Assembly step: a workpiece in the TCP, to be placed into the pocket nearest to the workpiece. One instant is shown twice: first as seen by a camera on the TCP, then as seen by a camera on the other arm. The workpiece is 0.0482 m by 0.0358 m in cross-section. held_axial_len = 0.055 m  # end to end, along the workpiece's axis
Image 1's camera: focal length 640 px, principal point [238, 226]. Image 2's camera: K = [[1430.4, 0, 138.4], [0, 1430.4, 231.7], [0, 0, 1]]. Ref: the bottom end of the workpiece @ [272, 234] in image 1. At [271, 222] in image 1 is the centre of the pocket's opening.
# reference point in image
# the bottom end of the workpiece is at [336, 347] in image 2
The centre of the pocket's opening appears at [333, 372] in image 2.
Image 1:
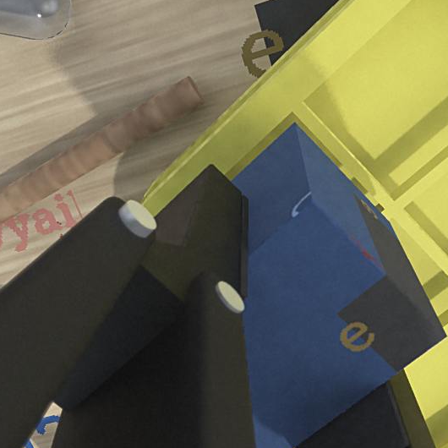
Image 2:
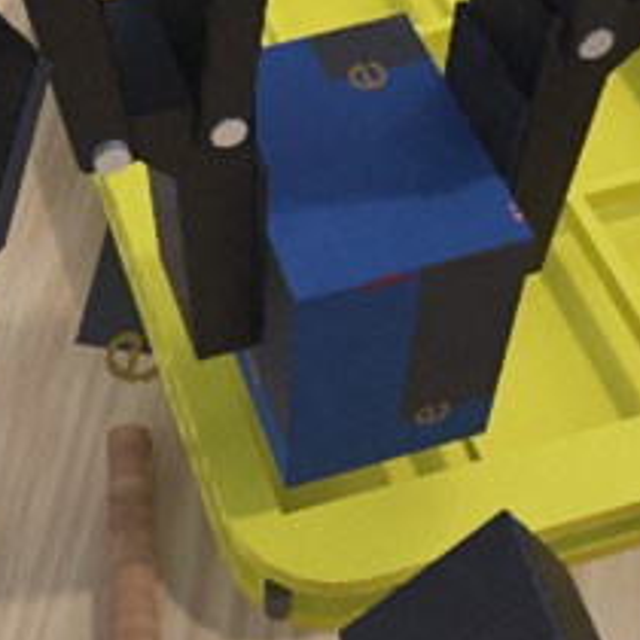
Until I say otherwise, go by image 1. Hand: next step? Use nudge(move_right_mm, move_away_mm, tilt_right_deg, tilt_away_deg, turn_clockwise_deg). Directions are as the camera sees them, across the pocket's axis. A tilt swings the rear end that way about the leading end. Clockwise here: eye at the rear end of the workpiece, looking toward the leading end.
nudge(-0.1, -0.1, 1, 0, 0)
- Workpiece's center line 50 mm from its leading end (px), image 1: [277, 338]
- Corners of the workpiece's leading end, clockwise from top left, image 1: [158, 246], [294, 121], [389, 221], [253, 332]
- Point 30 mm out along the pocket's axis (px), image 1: [274, 271]
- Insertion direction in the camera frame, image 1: [0.02, -0.38, 0.92]
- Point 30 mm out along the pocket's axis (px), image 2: [342, 275]
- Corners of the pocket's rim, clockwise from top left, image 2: [198, 293], [378, 247], [481, 459], [282, 515]
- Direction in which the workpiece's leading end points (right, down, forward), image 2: [0.06, 0.61, 0.79]
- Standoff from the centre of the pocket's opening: 8.1 mm
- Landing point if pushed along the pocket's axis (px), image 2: [334, 372]
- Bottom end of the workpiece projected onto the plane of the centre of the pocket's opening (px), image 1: [271, 222]
